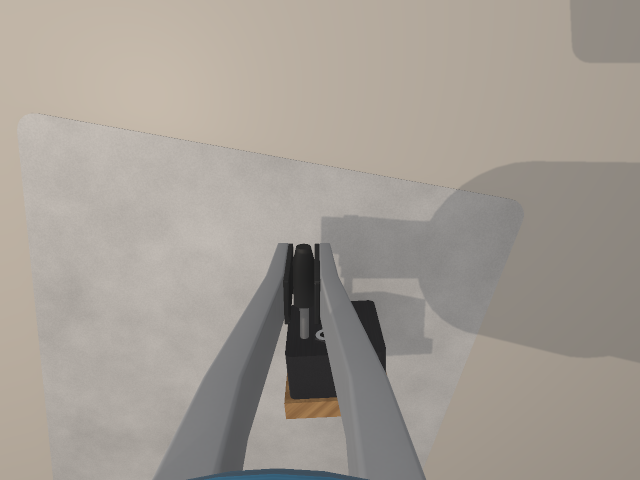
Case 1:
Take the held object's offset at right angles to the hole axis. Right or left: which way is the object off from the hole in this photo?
It's off to the left.

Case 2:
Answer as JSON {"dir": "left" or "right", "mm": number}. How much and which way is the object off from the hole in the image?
{"dir": "left", "mm": 9.3}

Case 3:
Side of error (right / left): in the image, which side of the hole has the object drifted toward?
Left

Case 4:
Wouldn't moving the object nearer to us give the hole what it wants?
No

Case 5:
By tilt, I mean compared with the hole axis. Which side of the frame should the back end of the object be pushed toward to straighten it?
Left

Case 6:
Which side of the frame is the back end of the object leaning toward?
Right

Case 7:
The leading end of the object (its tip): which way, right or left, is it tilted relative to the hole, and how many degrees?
Left, 4°
